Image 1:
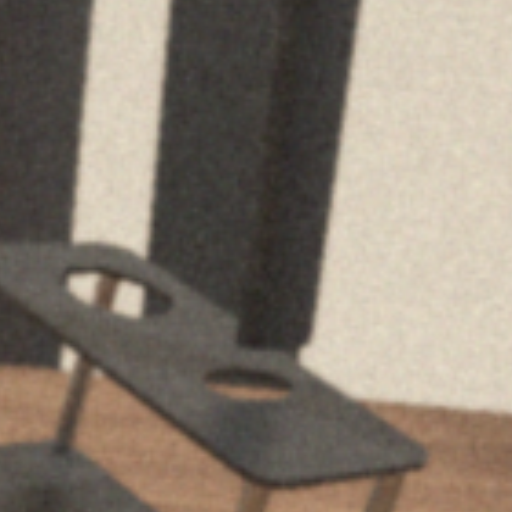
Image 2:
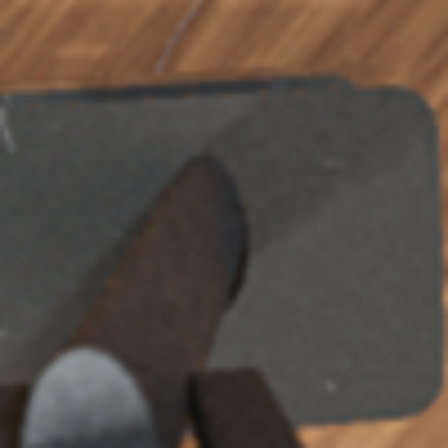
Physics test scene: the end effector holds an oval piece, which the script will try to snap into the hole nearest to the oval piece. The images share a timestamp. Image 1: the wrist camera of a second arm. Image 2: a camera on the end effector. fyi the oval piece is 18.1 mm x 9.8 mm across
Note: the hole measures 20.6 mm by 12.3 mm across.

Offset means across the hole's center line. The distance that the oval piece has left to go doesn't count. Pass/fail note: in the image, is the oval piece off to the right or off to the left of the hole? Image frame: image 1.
Off to the right
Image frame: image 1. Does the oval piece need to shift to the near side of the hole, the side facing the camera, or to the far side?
near
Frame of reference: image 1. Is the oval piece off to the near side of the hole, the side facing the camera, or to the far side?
far
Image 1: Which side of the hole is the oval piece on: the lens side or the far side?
the far side
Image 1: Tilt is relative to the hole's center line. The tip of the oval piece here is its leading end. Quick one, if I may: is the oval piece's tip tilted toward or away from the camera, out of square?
Toward
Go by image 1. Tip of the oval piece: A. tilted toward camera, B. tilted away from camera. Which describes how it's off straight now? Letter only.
A
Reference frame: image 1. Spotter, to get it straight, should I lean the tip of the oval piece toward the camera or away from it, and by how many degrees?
Away from the camera, 5°
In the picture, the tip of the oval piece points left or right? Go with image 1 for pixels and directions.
right
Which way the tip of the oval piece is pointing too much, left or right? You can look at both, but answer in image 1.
It points too much to the right.
